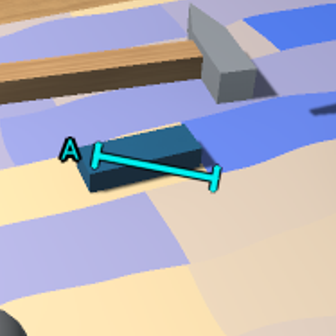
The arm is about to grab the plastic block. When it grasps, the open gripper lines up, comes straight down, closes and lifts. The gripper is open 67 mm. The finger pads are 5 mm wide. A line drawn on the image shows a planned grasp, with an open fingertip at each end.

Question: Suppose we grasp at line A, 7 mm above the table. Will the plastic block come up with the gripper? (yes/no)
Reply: no
